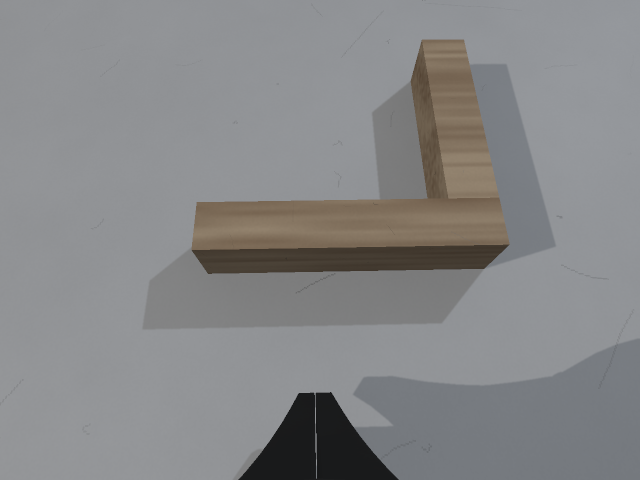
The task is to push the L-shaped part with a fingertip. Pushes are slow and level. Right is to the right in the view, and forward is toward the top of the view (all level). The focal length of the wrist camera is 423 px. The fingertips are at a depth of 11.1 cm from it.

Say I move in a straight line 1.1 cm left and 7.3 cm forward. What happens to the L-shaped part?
It slides, and turns clockwise by about 30° (seen from above).

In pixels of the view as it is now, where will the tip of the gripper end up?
(283, 163)

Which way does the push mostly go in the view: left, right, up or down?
up

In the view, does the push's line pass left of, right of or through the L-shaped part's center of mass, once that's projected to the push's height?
Left of it
